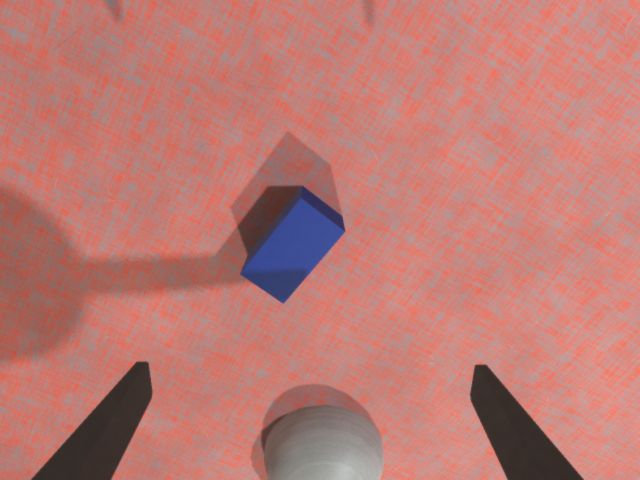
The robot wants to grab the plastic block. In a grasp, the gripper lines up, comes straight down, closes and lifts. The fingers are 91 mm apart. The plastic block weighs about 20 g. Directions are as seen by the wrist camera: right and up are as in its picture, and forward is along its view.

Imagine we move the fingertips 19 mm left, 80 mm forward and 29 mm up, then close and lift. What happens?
It's held firmly, and lifts cleanly.

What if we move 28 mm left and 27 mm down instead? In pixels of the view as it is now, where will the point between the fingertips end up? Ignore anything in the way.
(211, 474)

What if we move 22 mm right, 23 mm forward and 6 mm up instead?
(379, 340)
